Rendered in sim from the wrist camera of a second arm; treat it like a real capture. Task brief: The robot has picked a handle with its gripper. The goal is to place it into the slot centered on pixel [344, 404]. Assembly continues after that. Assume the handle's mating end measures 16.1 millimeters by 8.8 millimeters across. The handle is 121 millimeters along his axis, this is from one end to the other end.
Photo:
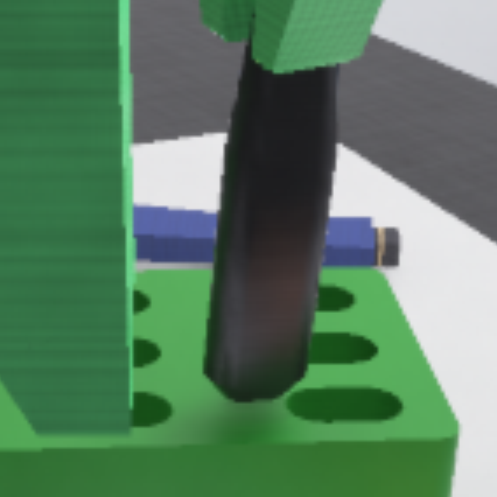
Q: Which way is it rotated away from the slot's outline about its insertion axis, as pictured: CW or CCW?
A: CCW
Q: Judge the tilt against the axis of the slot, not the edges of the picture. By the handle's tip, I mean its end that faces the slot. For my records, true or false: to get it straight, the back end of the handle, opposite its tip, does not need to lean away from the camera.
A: False
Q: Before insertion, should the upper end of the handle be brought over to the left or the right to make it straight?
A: left
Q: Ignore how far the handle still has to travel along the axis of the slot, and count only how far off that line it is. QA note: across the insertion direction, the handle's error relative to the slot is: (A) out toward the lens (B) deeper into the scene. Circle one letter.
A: A
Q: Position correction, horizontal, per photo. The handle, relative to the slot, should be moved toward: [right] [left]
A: Right
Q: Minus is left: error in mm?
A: -14.1 mm
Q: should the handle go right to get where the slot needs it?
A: yes
